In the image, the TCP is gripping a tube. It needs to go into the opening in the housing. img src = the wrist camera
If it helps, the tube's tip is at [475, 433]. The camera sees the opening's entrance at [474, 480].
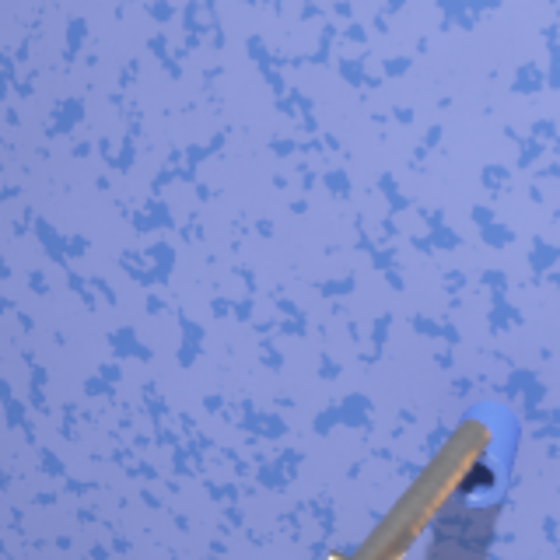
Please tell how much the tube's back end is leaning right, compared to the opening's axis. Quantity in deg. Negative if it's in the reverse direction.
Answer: -15

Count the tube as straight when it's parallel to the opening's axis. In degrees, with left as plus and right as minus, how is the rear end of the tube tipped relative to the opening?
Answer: +15°

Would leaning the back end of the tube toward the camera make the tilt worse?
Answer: No

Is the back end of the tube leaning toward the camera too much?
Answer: No

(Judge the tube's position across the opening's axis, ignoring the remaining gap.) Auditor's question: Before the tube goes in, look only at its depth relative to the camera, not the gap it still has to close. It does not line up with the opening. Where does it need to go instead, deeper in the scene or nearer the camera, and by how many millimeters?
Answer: Deeper in the scene, 10 mm

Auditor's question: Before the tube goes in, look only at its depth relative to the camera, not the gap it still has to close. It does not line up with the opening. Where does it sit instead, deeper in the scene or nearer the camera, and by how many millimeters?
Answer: Nearer the camera, 10 mm

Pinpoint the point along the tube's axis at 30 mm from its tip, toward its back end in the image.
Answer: [392, 537]

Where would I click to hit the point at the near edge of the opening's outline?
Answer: [479, 465]

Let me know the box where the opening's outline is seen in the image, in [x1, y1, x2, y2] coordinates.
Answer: [456, 464, 493, 496]

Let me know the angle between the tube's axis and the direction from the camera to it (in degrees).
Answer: 46 degrees

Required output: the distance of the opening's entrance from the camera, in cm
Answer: 19.6 cm

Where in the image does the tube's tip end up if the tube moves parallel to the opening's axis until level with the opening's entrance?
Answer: [476, 430]

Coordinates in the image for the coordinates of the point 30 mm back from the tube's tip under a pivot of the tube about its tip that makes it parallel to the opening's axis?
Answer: [447, 523]
